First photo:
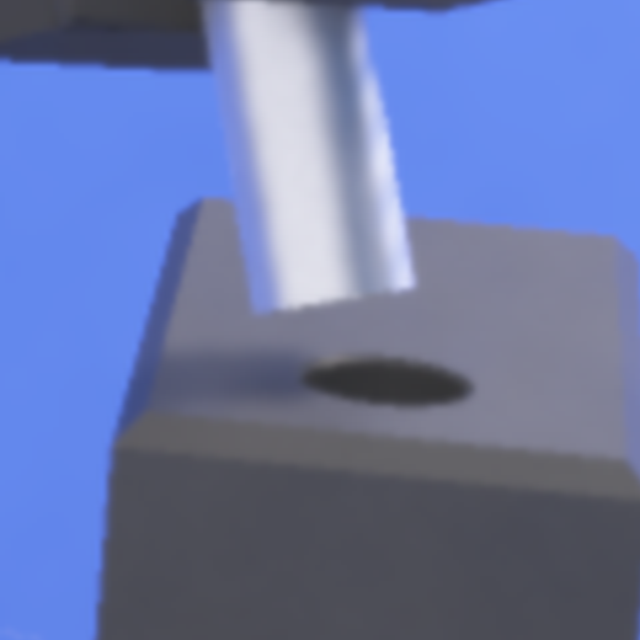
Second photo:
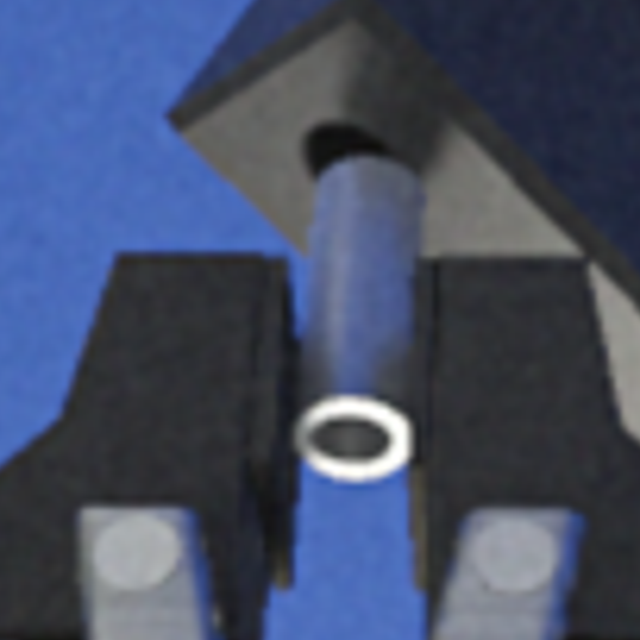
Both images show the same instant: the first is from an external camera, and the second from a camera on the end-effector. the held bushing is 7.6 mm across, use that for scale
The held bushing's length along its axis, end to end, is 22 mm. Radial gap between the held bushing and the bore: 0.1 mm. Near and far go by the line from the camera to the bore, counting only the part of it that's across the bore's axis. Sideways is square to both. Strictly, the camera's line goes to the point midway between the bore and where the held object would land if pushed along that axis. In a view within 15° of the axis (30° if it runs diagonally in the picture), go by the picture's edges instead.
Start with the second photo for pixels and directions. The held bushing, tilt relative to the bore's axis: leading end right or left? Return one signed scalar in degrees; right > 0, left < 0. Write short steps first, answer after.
Leading end at x=370, y=198
20 mm back along its center line: x=353, y=419
If it were straight, that would be at x=238, y=402
The difference has a component of 104.6 px right
At about 15.87 px/mm, that's 104.6 / 15.87 = 6.6 mm
Its tail end leans asin(6.6 / 20) = 19° that way, so its leading end points left
Answer: -19
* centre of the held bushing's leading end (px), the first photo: x=333, y=300
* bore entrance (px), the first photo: x=384, y=380
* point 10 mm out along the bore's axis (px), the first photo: x=404, y=174
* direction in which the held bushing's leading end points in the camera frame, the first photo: [0.16, 0.99, -0.04]
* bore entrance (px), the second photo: x=351, y=166
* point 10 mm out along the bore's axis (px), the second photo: x=289, y=261
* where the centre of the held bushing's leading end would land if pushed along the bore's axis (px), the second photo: x=389, y=168
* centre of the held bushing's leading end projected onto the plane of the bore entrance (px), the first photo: x=327, y=365

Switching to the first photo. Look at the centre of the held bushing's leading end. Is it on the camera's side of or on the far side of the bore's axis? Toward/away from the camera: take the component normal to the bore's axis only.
far side
